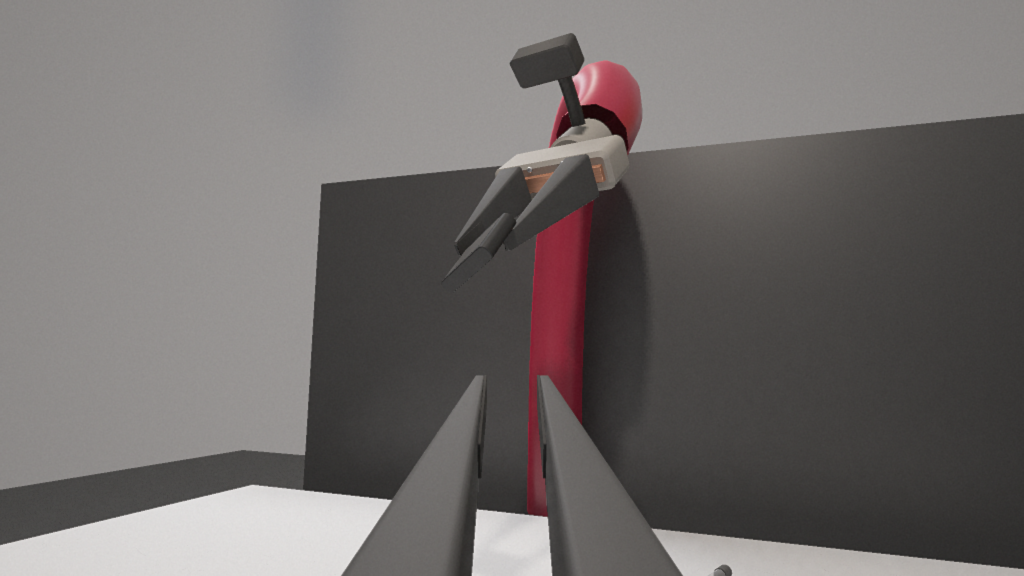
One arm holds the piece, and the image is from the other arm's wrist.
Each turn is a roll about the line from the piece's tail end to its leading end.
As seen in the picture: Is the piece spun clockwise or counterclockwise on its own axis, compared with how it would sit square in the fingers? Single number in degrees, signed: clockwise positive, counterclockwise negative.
-29
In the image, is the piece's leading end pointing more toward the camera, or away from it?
Toward
